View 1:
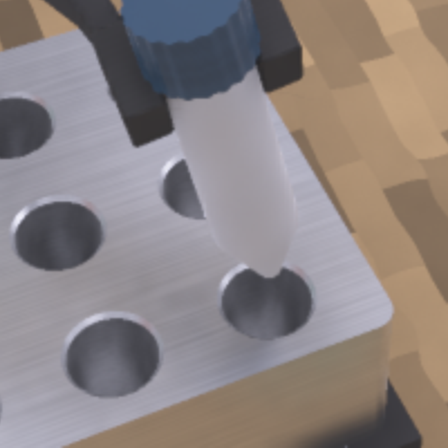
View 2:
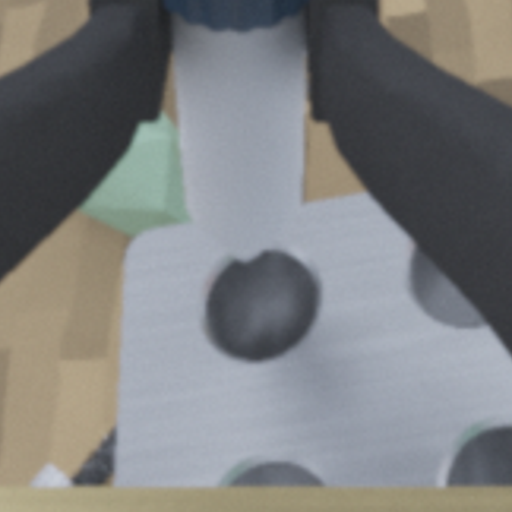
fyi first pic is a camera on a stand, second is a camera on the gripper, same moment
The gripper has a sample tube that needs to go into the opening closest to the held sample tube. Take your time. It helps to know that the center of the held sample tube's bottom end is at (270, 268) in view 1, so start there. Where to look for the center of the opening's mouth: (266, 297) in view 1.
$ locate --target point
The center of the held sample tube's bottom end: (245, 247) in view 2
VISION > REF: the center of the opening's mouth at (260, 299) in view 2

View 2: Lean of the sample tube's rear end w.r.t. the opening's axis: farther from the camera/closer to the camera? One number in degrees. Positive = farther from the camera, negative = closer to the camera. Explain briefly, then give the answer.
Tip at (245, 247)
50 mm back along its center line: (239, 43)
If it were straight, that would be at (166, 39)
The difference has a component of 26.5 px closer to the camera
At about 5.67 px/mm, that's 26.5 / 5.67 = 4.7 mm
Its rear end leans asin(4.7 / 50) = 5° that way, so its tip points farther from the camera
=> -5
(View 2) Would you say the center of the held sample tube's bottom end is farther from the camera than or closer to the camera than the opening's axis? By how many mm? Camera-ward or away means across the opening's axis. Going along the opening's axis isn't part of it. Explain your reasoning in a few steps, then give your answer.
View 2: tip at (245, 247), opening at (260, 299)
View 1: tip at (270, 268), opening at (266, 297)
Let g be the gap along the axis, d the offset away from view 2's camera, and s the offset to the right in view 2
s ≈ 0.7 mm
In view 2 it looks 7.7 mm out along the axis: 0.52 g + 0.85 d = 7.7
In view 1 it looks 5.7 mm out along the axis: 0.6 g - 0.61 d - 0.52 s = 5.7
Solving: g = 11.9 mm, d = 1.8 mm
=> farther, 1.8 mm
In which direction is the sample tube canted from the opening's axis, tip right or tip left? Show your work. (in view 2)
Tip at (245, 247)
50 mm back along its center line: (239, 43)
If it were straight, that would be at (166, 39)
The difference has a component of 66.1 px right
At about 7.67 px/mm, that's 66.1 / 7.67 = 8.6 mm
Its rear end leans asin(8.6 / 50) = 10° that way, so its tip points left
=> left
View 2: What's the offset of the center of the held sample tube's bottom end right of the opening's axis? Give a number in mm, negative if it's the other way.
0.7
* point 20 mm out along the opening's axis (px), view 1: (267, 235)
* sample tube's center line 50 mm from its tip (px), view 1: (218, 108)
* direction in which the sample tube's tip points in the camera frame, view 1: [0.17, 0.72, 0.68]
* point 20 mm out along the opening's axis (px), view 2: (233, 229)
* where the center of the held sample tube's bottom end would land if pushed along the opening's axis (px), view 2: (260, 287)
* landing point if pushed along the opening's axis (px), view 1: (270, 305)
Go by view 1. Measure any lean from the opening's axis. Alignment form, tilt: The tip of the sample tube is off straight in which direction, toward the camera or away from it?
The tip is off straight by 2° away from the camera.
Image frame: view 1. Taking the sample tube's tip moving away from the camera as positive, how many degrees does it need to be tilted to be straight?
-2°
